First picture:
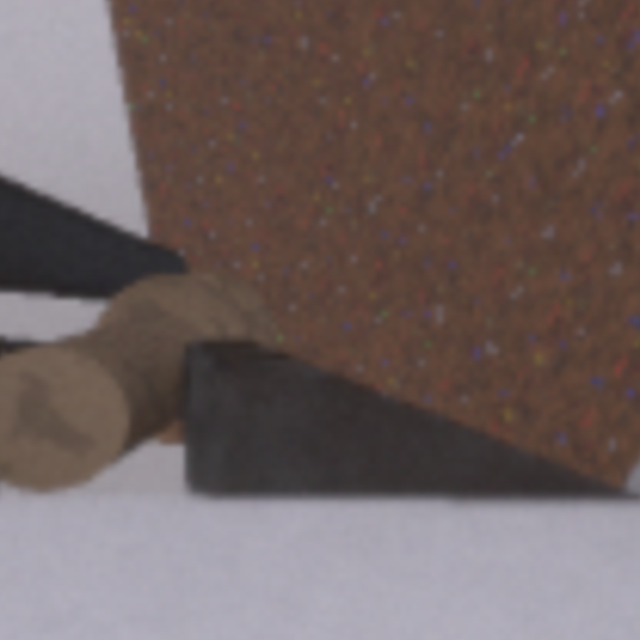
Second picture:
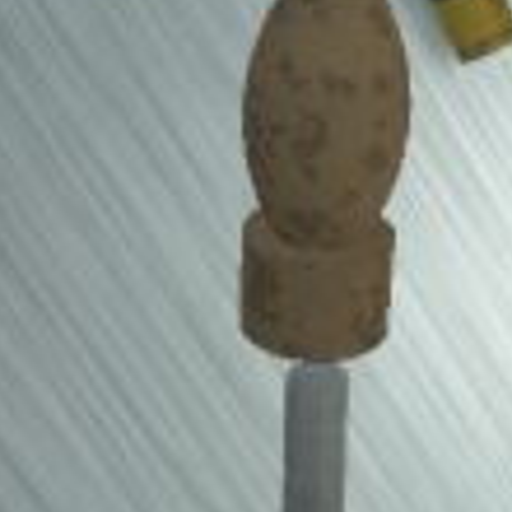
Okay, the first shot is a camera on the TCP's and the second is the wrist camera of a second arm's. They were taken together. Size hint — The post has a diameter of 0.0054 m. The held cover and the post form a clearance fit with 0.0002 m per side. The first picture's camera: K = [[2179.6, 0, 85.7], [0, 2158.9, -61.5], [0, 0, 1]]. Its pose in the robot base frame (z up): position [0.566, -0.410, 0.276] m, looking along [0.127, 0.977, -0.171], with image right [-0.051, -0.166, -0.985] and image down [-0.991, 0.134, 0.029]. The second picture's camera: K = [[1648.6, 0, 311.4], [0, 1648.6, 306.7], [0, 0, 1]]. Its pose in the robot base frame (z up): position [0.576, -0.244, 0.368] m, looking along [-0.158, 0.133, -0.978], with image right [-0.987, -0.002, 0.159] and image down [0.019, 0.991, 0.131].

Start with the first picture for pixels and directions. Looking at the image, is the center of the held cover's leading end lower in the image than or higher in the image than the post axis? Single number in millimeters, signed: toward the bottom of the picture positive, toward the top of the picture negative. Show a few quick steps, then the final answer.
Leading end at (205, 342), post at (215, 346)
Gap along the axis ≈ 3.9 mm
Pushed straight on, it lands at (202, 340)
Its miss has a component of 6.6 px toward the top of the picture
Scale that way ≈ 11.51 px/mm
Offset = 6.6 / 11.51 = 0.6 mm
Final answer: -0.6

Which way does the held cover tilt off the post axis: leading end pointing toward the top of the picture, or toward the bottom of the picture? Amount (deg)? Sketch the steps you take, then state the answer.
Leading end at (205, 342)
50 mm back along its center line: (102, 391)
If it were straight, that would be at (260, 388)
The difference has a component of 4.6 px toward the bottom of the picture
At about 15.99 px/mm, that's 4.6 / 15.99 = 0.3 mm
Its rear end leans asin(0.3 / 50) = 0° that way
Final answer: 0°

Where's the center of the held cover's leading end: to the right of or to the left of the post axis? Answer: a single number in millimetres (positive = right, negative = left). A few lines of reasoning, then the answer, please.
Leading end at (205, 342), post at (215, 346)
Gap along the axis ≈ 3.9 mm
Pushed straight on, it lands at (202, 340)
Its miss has a component of 12.9 px left
Scale that way ≈ 11.43 px/mm
Offset = 12.9 / 11.43 = 1.1 mm
Final answer: -1.1
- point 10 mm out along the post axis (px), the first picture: (224, 354)
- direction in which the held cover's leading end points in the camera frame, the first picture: [0.18, 0.12, 0.98]
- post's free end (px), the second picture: (317, 368)
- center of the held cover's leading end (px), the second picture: (313, 327)
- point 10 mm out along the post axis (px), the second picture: (320, 252)
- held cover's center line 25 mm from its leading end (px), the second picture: (330, 37)
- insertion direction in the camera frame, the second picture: [-0.03, 0.96, 0.28]
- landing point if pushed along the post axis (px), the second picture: (312, 372)
